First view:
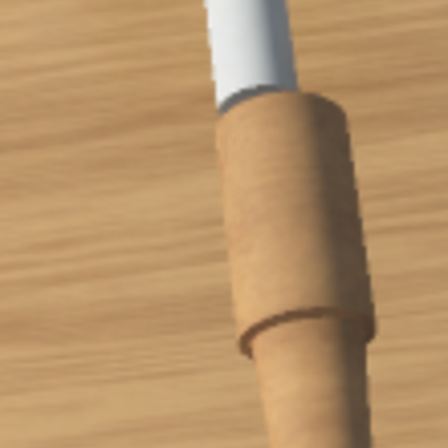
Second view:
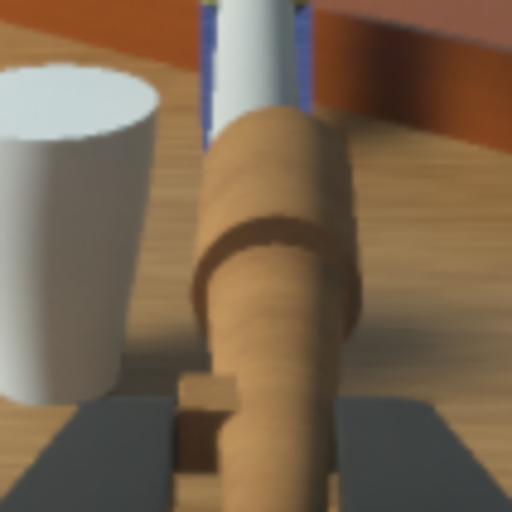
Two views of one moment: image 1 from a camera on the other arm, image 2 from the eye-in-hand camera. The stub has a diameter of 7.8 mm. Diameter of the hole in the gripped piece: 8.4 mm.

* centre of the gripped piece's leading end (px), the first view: (280, 124)
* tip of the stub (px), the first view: (259, 107)
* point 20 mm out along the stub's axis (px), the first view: (284, 297)
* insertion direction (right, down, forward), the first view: [-0.17, -0.88, 0.45]
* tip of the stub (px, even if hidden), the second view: (255, 165)
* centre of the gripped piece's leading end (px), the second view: (277, 175)
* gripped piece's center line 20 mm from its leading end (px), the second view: (277, 283)
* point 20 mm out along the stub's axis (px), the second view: (255, 266)
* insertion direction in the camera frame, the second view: [0.00, -0.23, 0.97]
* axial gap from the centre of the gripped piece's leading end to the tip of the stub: 2 mm
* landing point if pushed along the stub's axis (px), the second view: (277, 165)
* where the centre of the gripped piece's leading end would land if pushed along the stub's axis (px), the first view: (278, 104)

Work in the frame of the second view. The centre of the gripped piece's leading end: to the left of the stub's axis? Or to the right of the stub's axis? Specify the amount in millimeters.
2 mm right

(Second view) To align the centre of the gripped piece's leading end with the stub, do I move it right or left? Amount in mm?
2 mm left

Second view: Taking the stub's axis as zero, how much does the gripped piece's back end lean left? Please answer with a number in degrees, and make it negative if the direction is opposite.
0.7
